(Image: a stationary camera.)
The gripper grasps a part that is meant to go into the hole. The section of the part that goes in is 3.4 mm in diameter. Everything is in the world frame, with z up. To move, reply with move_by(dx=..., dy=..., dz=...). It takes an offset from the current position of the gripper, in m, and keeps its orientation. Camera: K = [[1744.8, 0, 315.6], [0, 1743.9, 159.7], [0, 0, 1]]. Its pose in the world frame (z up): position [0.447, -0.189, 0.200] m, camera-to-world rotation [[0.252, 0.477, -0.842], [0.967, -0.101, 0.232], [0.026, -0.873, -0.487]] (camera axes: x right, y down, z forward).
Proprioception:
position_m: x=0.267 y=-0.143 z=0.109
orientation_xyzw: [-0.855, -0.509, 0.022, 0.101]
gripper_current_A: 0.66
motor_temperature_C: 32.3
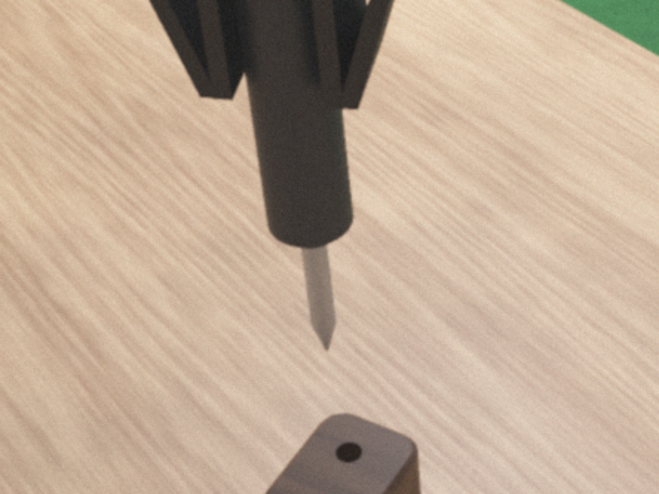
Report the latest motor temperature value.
32.3 C

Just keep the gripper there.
move_by(dx=0.000, dy=0.000, dz=0.000)

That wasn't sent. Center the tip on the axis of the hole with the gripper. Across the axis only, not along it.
move_by(dx=0.002, dy=0.001, dz=0.000)
